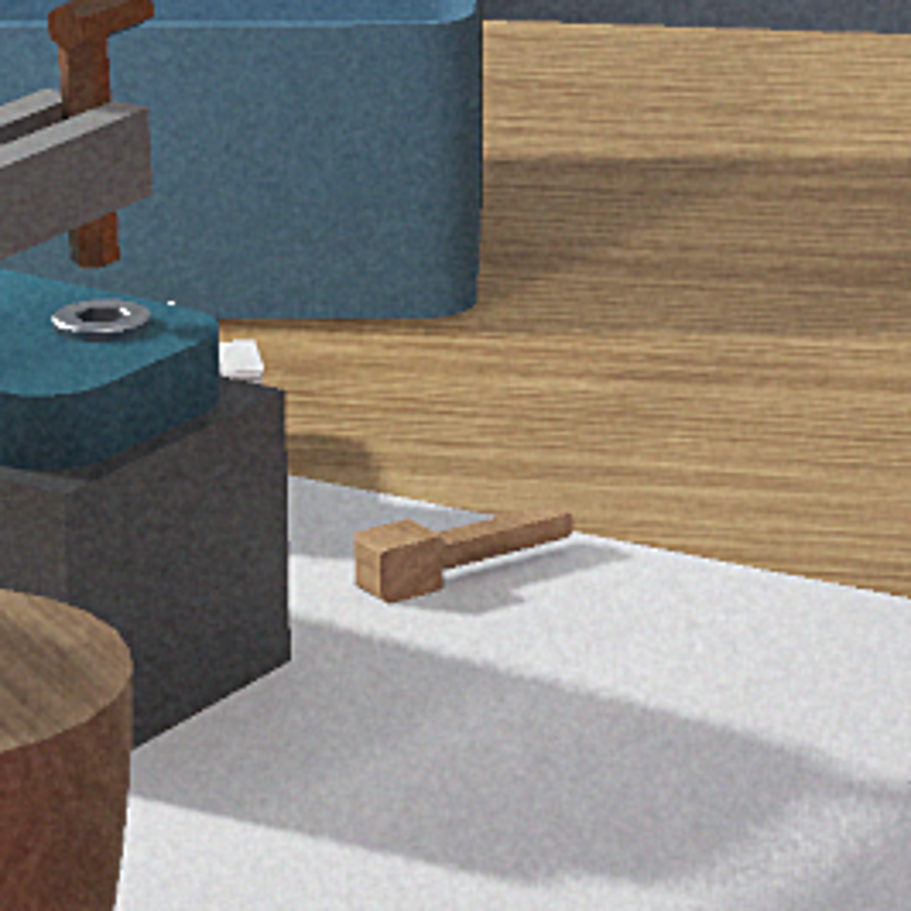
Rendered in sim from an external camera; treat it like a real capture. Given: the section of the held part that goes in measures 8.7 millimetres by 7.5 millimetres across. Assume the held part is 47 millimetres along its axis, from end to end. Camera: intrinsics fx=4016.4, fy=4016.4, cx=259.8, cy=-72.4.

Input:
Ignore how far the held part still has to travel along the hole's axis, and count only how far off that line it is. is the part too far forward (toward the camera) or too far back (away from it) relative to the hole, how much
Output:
too far back, 4 mm
